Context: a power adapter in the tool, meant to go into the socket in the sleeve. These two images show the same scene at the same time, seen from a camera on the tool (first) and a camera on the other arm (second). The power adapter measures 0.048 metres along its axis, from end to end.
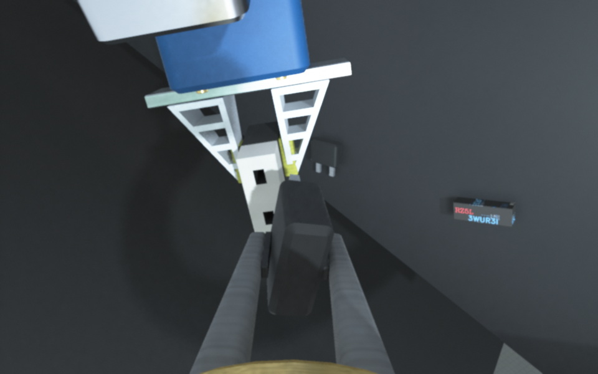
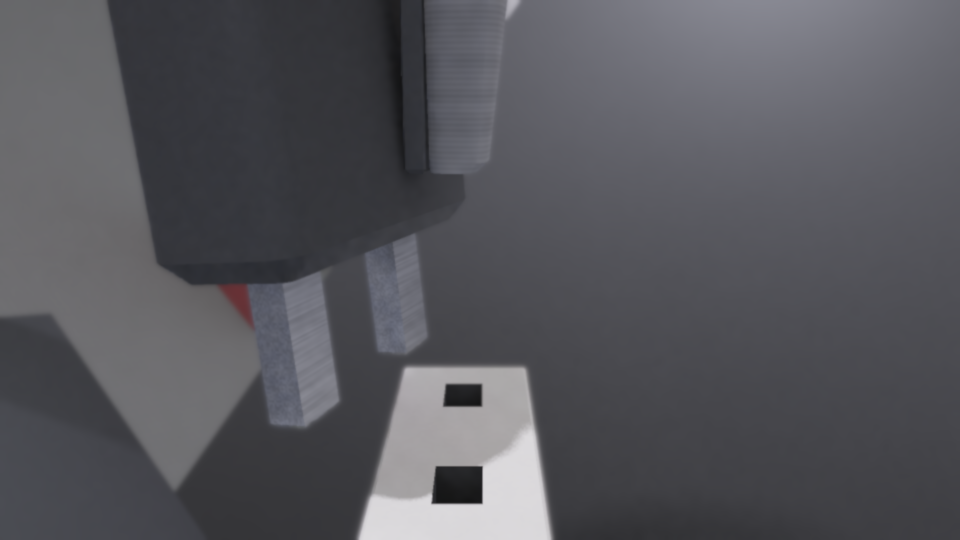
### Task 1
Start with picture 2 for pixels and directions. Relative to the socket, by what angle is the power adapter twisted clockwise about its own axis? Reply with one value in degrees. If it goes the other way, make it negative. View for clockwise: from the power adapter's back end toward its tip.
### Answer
20

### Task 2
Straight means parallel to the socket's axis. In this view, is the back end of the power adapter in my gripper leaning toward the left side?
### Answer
Yes

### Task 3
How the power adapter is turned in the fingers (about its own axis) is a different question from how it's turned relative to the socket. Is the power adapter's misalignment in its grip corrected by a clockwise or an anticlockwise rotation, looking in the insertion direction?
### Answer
Anticlockwise

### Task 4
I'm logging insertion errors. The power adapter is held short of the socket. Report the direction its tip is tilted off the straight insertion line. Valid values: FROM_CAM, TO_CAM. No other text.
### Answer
TO_CAM

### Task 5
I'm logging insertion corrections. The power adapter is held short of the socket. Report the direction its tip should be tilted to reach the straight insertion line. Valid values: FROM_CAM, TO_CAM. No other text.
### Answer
FROM_CAM

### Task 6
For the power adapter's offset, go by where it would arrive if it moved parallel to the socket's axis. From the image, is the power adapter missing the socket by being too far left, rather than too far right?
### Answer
Yes

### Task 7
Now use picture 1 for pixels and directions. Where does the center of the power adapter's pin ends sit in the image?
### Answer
[288, 201]

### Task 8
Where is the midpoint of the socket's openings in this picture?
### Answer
[264, 198]

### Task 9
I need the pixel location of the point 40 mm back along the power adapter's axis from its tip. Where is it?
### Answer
[297, 261]

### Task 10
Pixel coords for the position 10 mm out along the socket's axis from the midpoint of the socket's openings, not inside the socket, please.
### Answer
[262, 209]

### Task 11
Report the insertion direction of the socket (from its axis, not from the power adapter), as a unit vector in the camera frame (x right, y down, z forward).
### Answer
[0.00, -0.46, 0.89]

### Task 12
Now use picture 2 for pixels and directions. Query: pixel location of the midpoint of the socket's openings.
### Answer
[461, 433]

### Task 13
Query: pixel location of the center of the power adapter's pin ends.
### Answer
[361, 378]

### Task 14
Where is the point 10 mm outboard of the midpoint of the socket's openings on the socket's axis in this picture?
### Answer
[460, 353]

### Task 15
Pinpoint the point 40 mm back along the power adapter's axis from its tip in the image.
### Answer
[310, 13]

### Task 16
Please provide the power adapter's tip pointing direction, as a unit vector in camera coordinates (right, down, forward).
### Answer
[0.10, 0.98, 0.19]

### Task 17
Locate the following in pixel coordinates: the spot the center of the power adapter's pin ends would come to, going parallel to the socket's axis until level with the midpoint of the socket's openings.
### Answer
[363, 434]

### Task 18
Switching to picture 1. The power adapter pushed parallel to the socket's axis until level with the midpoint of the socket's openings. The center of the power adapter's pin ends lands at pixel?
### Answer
[288, 194]

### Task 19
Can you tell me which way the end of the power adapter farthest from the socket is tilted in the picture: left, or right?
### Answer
Right
